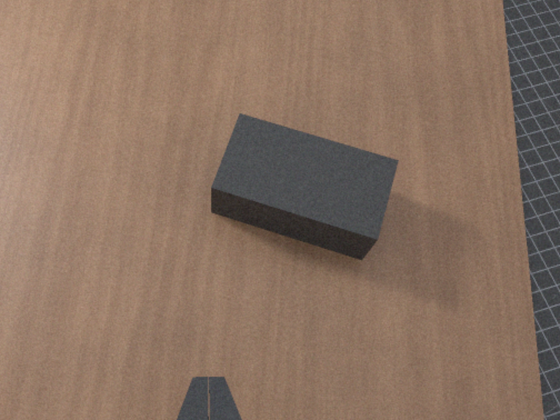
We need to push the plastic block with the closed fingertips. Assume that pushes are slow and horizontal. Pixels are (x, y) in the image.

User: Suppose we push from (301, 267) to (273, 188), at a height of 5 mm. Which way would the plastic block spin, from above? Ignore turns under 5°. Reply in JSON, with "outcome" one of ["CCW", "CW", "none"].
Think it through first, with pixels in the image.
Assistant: In the image, it goes mostly up.
The center of mass is at (301, 187). Projected to the push's height, it's at (298, 195).
The push's line passes left of the center of mass.
Pushing up, left of the center of mass, turns it clockwise.
Answer: {"outcome": "CW"}
